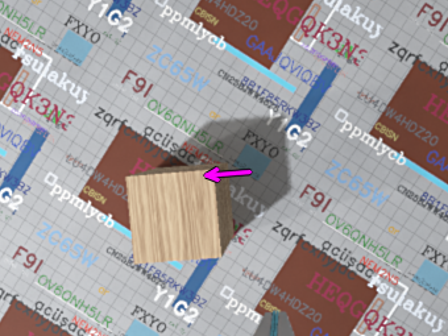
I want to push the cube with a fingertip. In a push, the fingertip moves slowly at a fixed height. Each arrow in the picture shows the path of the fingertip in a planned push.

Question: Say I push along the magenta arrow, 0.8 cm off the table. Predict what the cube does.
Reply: It slides, and turns counterclockwise by about 25° (seen from above).
